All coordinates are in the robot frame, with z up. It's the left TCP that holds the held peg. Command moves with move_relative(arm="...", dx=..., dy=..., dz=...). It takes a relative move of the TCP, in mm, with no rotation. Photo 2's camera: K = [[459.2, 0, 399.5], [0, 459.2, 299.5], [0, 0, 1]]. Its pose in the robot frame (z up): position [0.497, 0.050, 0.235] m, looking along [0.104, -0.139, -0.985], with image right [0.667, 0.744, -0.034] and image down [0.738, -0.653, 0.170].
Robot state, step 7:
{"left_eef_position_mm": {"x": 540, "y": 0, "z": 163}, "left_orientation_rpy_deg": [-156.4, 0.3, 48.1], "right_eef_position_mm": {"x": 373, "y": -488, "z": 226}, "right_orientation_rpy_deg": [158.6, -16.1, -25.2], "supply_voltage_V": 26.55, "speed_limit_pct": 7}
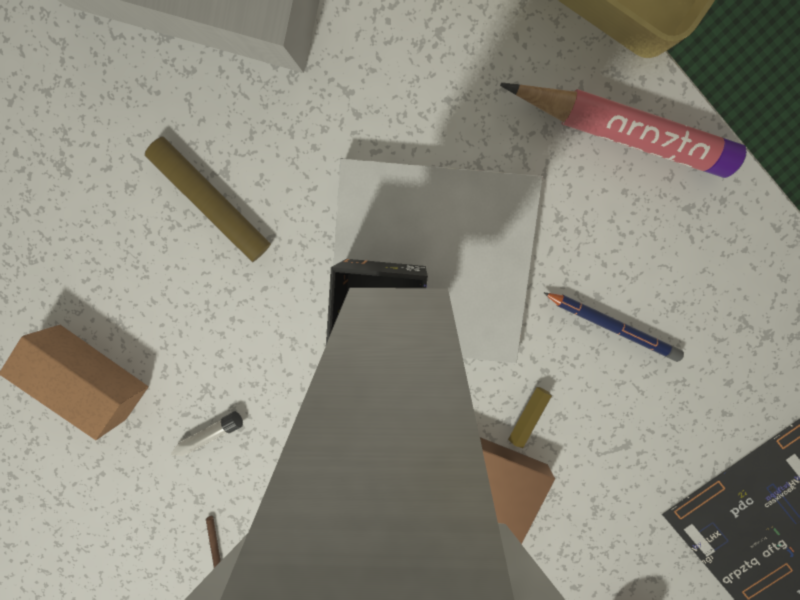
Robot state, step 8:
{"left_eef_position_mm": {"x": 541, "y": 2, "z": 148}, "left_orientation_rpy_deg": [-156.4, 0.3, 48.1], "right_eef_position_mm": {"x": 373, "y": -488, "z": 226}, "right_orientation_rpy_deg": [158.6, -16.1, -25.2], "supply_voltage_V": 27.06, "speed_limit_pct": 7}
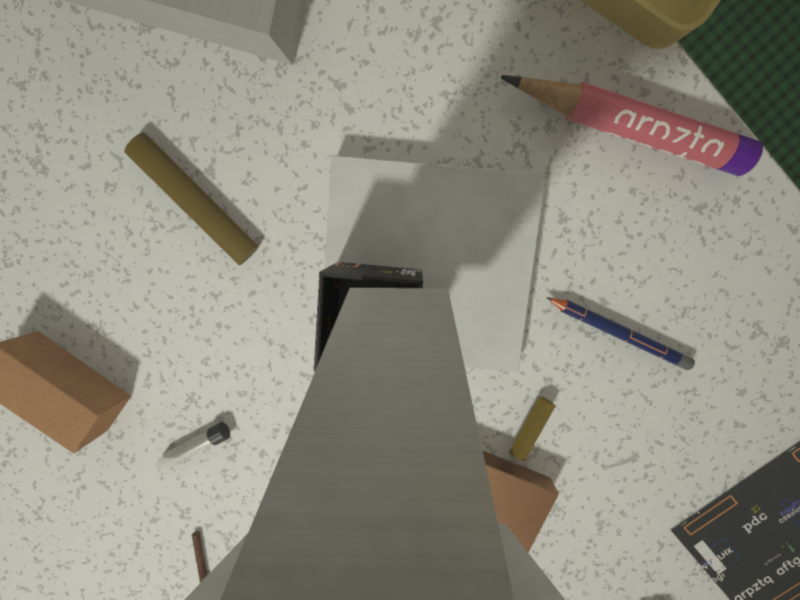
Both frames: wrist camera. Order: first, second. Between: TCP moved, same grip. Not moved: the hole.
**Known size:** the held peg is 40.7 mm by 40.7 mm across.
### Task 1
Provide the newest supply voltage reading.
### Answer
27.06 V
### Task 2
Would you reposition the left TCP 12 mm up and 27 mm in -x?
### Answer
move_relative(arm="left", dx=-27, dy=0, dz=12)
